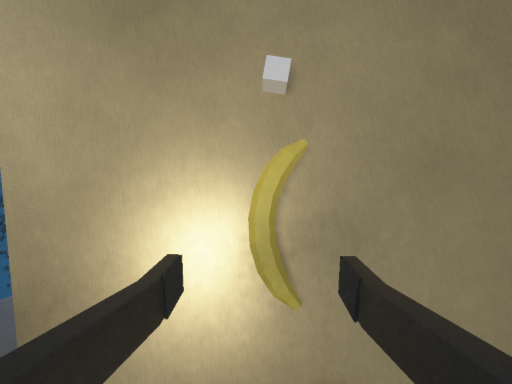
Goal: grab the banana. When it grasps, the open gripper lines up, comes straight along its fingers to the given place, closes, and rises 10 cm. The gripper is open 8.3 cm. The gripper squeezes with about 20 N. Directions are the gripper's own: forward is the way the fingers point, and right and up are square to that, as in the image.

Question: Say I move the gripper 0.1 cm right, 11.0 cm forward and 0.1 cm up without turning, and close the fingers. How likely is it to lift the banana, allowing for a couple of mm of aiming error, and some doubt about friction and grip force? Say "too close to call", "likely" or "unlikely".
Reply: likely

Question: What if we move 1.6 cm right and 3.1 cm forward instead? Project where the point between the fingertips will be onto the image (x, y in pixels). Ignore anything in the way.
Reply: (285, 251)

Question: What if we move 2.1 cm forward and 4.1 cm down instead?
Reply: (260, 318)

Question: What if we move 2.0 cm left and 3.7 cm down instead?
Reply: (224, 336)

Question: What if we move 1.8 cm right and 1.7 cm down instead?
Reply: (294, 303)
